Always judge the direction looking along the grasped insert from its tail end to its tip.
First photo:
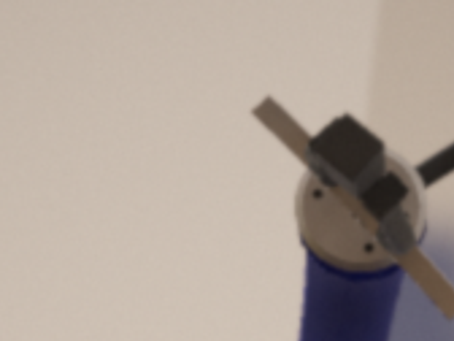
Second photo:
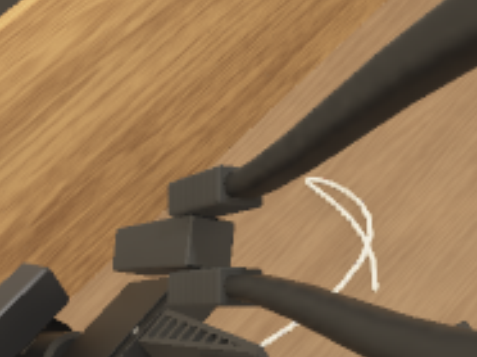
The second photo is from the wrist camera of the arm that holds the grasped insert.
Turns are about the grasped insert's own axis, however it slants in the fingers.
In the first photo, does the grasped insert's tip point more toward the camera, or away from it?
Toward

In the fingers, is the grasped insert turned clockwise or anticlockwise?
Clockwise
